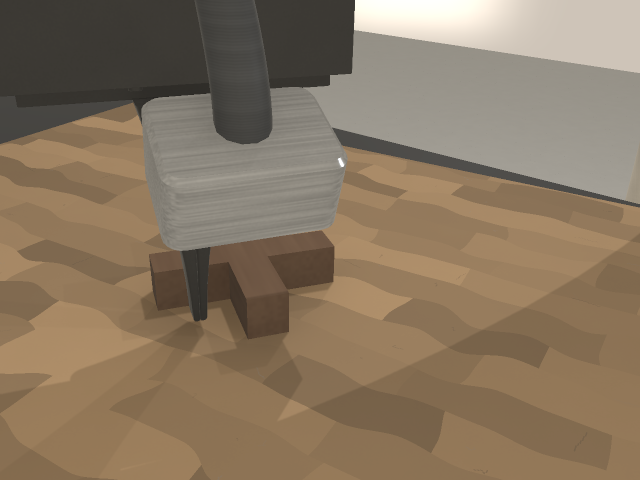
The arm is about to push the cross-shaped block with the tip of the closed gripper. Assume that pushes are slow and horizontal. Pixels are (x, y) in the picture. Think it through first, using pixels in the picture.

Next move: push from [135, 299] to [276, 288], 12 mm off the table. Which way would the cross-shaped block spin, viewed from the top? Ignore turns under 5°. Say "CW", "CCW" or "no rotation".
Center of mass: [244, 268]
Looking along the push, its line passes 23 mm right of the center of mass.
Pushing on the right turns it counterclockwise.
Answer: CCW
